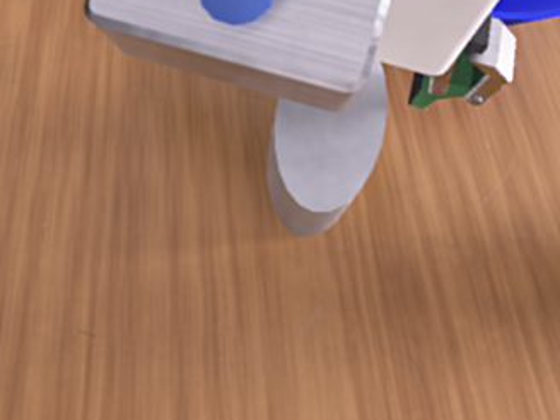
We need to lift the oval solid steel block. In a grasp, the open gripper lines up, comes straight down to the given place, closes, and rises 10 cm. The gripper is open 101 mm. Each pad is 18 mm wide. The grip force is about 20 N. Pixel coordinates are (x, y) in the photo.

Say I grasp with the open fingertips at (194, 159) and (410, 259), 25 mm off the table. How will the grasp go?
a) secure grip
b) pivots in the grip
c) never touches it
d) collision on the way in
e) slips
e
